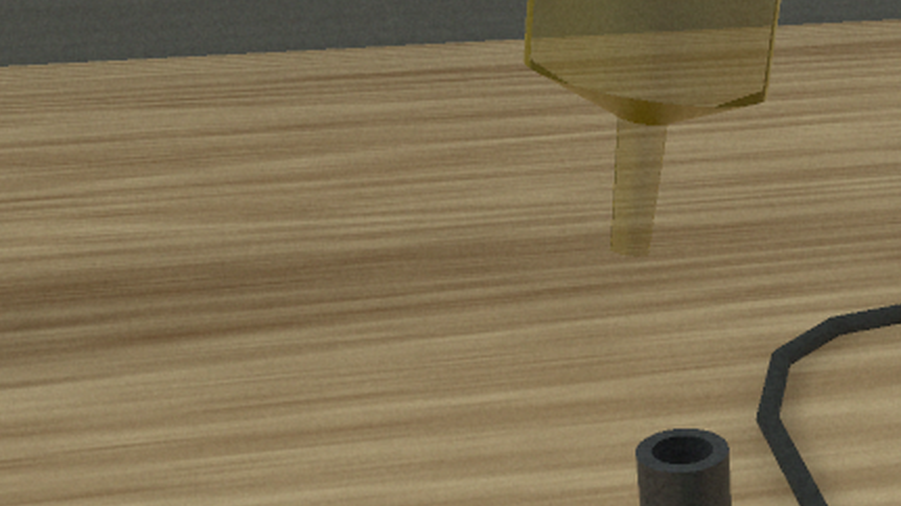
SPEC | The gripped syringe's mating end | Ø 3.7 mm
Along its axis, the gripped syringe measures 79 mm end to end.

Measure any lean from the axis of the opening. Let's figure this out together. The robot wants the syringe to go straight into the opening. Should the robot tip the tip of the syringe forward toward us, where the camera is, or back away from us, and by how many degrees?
Back away from us, 4 degrees.
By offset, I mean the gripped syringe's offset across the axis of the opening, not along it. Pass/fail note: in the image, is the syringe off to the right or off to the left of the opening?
Off to the left
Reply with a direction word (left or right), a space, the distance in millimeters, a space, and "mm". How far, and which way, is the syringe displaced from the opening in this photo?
left 3 mm
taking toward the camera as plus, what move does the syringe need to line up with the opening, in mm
-1 mm
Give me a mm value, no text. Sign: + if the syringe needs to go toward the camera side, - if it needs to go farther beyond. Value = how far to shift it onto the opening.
-1
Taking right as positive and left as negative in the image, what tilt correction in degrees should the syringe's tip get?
10°
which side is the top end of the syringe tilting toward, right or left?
right
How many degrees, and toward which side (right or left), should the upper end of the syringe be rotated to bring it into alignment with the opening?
10° to the left
